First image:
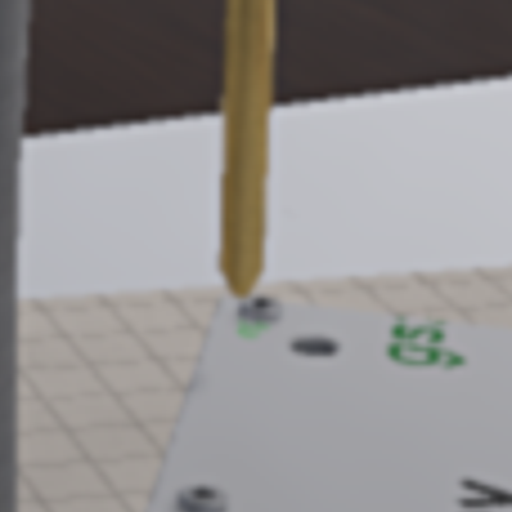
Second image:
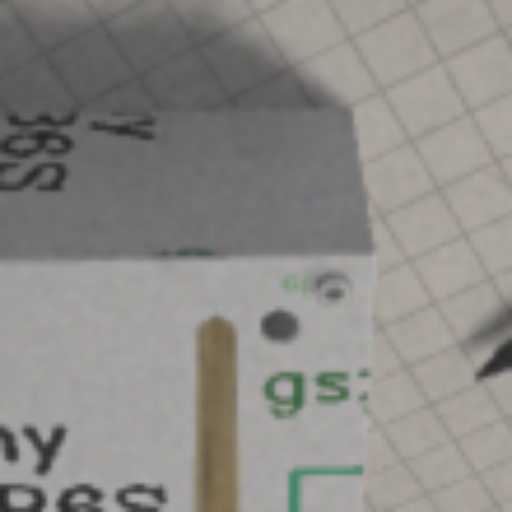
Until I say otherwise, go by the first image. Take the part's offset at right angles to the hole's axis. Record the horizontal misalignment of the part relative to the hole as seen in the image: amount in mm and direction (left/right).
8.7 mm left

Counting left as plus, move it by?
-8.7 mm

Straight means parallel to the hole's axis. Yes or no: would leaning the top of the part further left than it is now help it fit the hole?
no

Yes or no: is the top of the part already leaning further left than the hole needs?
yes

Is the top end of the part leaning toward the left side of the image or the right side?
Left side

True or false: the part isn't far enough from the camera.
True
